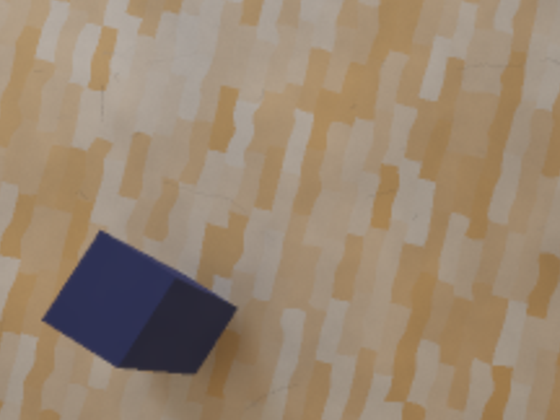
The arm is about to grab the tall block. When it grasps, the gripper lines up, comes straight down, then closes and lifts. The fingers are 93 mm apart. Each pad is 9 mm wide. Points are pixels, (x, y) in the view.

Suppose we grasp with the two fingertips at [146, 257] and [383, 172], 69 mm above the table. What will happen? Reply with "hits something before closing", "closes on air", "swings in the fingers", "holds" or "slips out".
hits something before closing
